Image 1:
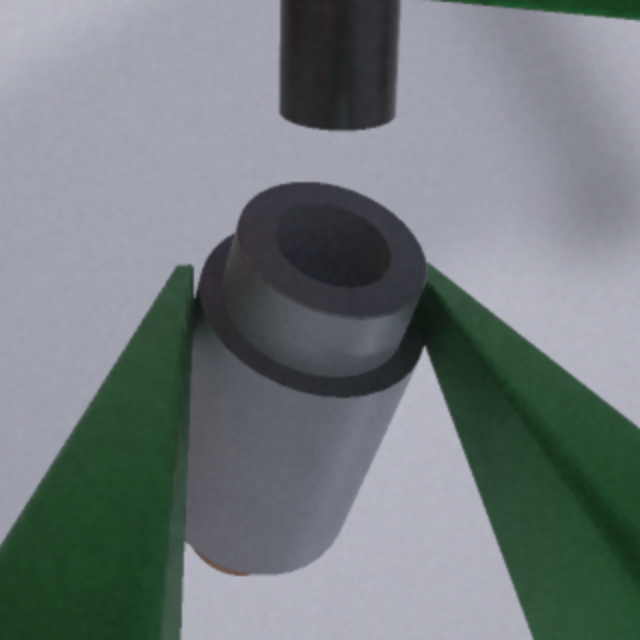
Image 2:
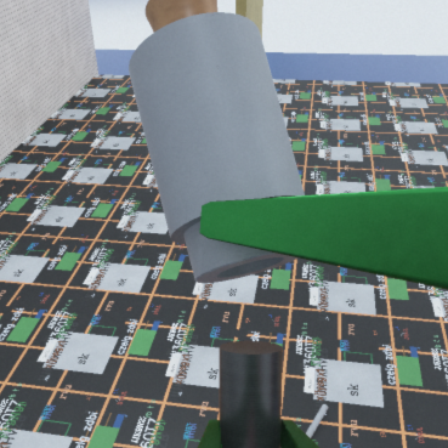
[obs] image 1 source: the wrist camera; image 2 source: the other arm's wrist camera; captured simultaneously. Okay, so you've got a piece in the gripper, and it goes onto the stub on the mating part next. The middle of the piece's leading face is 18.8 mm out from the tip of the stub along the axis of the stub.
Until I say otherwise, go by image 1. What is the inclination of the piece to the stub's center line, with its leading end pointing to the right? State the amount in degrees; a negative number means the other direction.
+13
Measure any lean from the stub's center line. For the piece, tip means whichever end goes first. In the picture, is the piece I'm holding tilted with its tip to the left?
No
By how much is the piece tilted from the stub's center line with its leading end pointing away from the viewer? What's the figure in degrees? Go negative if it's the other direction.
-15
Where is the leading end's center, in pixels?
(333, 243)
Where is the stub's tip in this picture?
(336, 111)
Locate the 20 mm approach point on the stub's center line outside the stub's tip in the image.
(333, 252)
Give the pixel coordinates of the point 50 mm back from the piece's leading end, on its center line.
(255, 466)
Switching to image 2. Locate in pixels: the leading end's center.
(250, 267)
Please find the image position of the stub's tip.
(250, 347)
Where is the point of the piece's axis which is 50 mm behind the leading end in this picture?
(197, 69)
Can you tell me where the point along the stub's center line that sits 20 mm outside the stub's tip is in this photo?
(252, 262)
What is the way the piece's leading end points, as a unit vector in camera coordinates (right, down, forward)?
[0.24, 0.97, -0.10]
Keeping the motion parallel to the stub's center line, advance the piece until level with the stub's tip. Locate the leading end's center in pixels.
(249, 347)
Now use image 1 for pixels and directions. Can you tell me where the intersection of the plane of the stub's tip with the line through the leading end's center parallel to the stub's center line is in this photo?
(336, 110)
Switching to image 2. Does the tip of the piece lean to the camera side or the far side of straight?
It leans to the camera side, by 13°.
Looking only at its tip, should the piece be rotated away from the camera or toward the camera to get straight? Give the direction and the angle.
Away from the camera, 13°
